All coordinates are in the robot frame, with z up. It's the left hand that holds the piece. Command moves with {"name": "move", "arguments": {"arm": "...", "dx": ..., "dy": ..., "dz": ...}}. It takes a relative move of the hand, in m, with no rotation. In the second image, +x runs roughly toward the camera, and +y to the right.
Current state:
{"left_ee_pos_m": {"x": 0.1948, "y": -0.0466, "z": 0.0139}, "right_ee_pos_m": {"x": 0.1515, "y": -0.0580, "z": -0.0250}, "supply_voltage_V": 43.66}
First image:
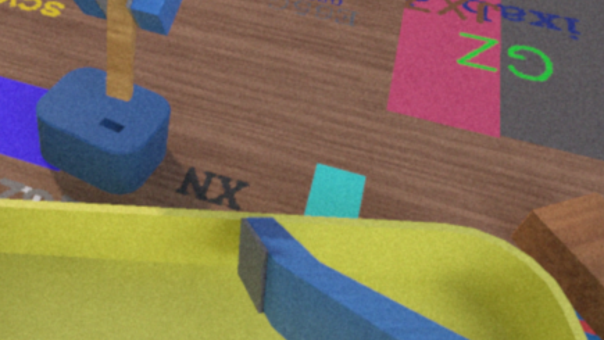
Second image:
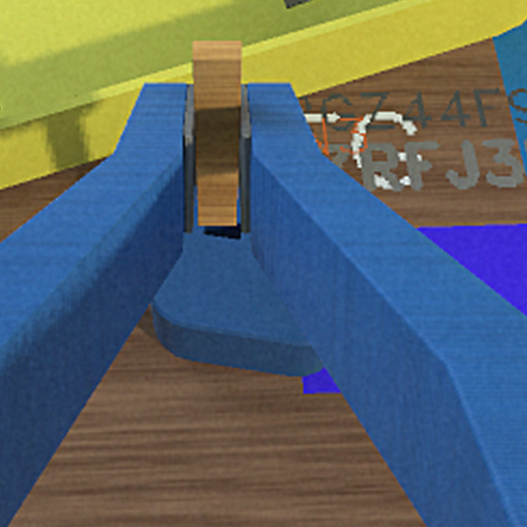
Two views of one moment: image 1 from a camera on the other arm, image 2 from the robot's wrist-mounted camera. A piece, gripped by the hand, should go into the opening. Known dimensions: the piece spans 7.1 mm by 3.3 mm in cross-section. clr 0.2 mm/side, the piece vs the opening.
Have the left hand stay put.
{"name": "move", "arguments": {"arm": "left", "dx": 0.0000, "dy": 0.0000, "dz": 0.0000}}
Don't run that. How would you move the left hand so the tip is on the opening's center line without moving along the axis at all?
{"name": "move", "arguments": {"arm": "left", "dx": -0.0026, "dy": 0.0013, "dz": 0.0000}}
